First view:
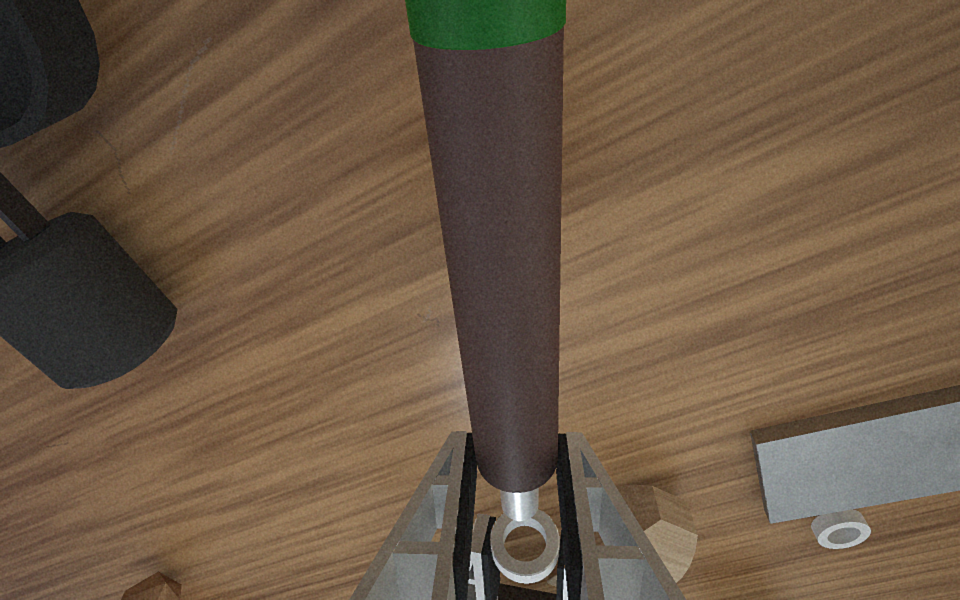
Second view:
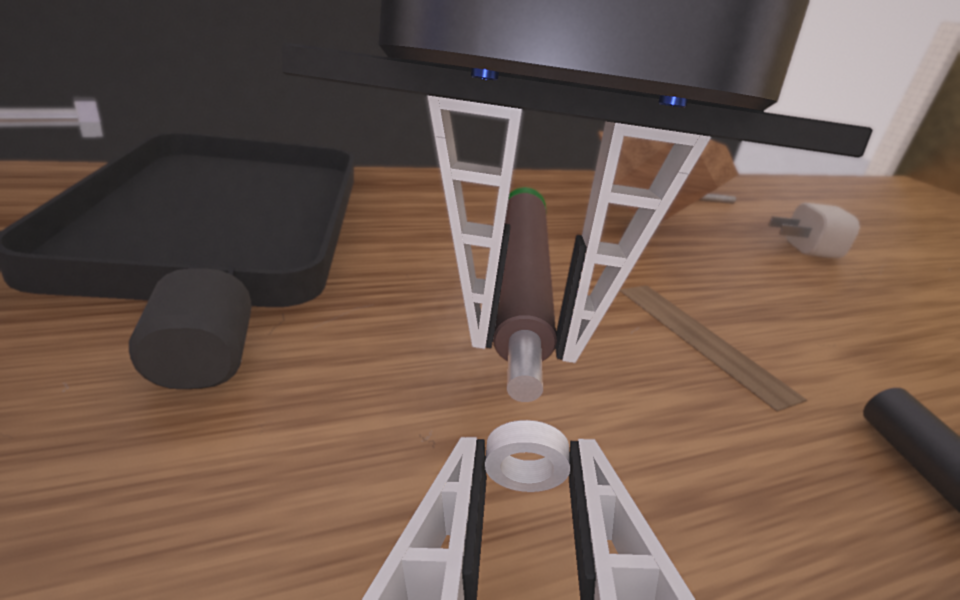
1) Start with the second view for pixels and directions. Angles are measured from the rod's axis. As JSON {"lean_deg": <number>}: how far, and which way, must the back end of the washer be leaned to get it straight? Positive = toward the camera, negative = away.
{"lean_deg": 6}

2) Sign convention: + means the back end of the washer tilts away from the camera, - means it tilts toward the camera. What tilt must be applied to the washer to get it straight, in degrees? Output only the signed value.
-6
